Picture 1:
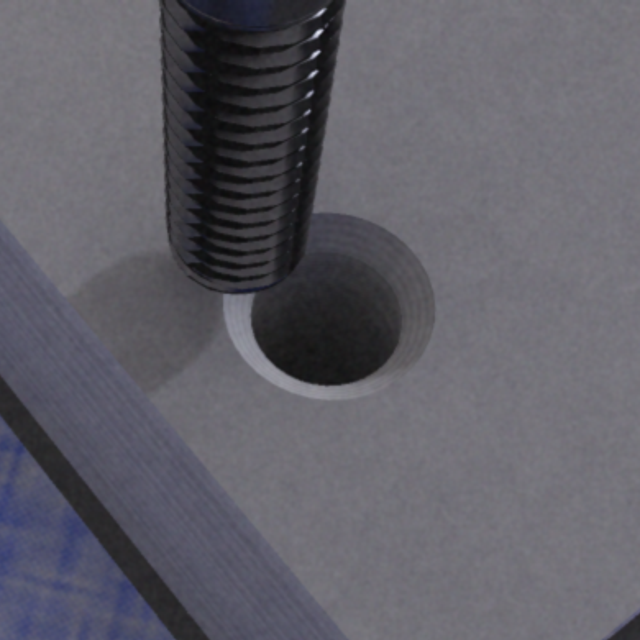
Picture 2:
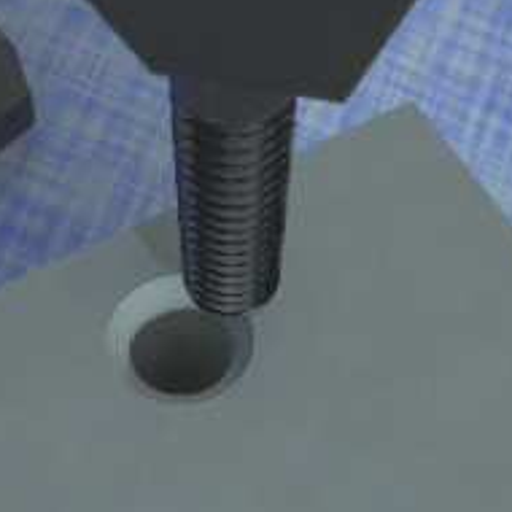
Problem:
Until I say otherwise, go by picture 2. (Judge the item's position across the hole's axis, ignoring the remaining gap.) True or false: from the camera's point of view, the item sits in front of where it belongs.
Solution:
False
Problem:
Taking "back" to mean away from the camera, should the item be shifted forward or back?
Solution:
forward
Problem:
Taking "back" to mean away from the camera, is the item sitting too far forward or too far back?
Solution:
too far back
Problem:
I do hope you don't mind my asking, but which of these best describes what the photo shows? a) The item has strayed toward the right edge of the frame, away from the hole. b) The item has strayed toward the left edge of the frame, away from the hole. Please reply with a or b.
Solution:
a
